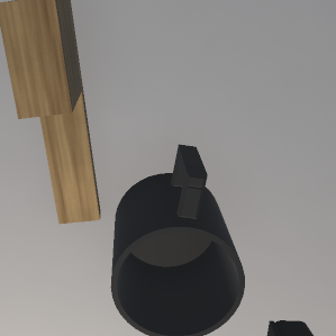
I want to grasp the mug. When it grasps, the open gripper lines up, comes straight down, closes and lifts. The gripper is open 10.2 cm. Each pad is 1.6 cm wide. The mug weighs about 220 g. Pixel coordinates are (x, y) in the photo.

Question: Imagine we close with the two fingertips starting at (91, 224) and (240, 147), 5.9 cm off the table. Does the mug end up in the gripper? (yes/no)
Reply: yes
